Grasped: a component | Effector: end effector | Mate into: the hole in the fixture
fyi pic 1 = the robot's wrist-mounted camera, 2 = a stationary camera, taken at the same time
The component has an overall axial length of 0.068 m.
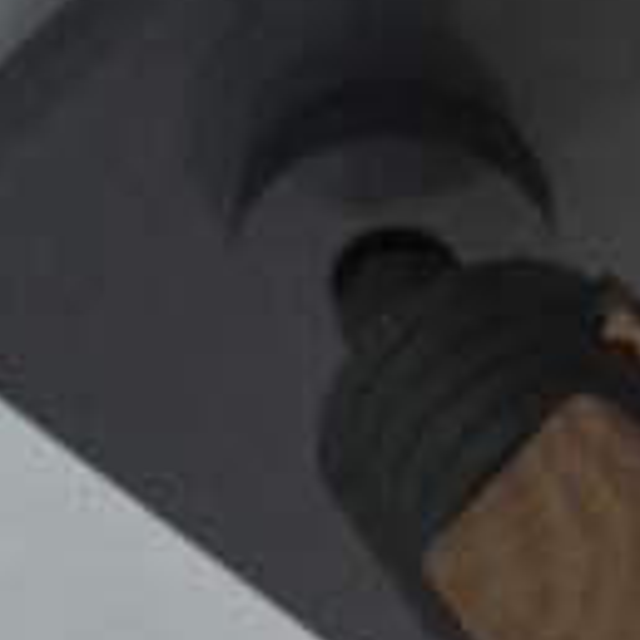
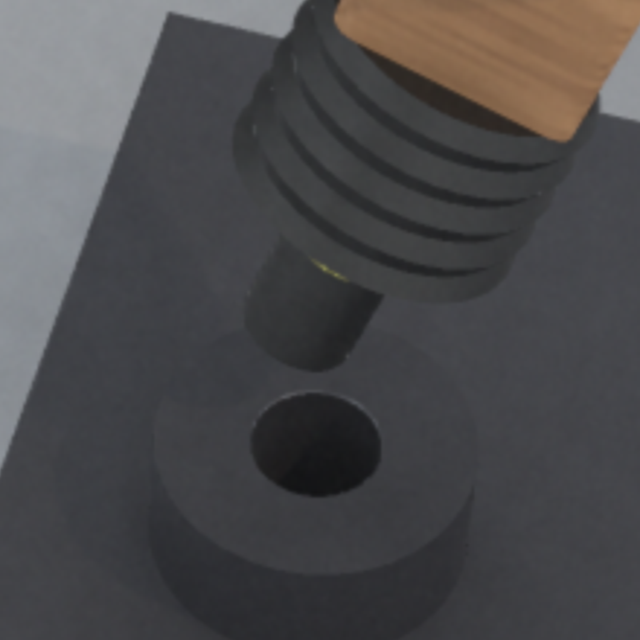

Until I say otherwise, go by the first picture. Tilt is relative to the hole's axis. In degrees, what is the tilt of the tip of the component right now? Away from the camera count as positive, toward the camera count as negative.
-2°

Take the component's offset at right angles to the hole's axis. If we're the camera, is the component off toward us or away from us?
toward us

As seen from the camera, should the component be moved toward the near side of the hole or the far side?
far

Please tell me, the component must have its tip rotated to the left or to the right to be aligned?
To the right.
